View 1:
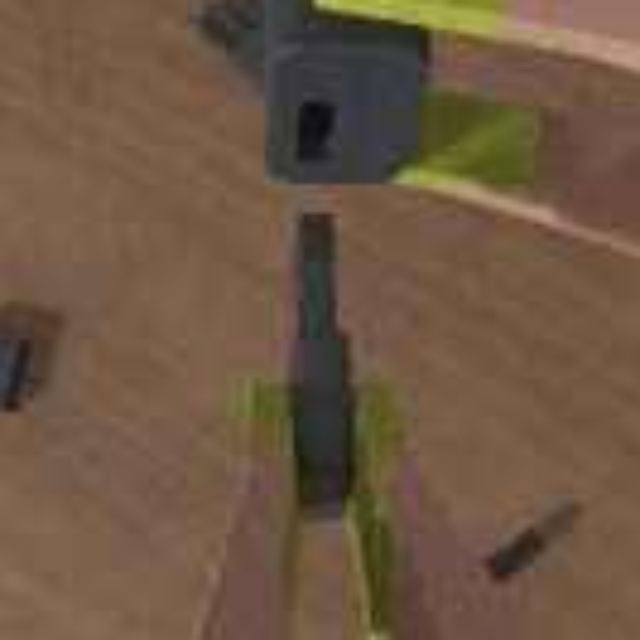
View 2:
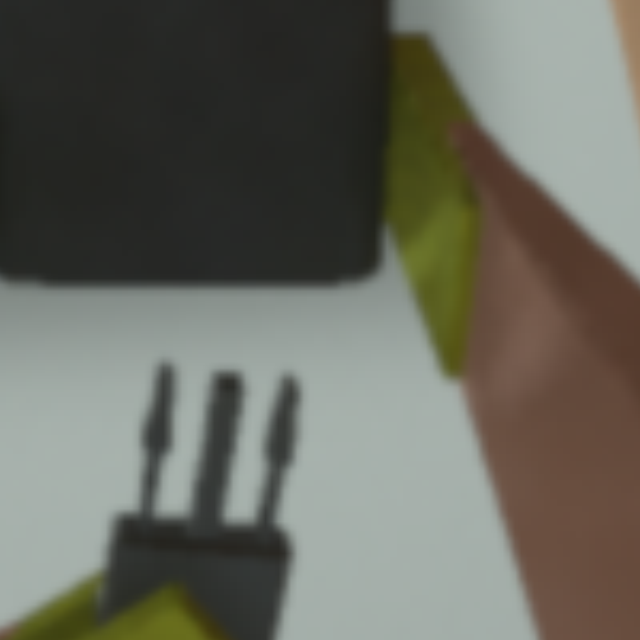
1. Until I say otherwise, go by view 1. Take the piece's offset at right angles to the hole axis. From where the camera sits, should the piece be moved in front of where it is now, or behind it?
in front
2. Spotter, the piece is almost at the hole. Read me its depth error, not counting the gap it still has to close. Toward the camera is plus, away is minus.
-3 mm
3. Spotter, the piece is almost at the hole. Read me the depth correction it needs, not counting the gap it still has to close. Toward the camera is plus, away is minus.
+3 mm
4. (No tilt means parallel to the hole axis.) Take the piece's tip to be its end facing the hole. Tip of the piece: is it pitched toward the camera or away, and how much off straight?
Away, 7°
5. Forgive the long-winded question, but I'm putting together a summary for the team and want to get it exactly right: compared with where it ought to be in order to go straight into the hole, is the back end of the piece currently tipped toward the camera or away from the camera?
Toward
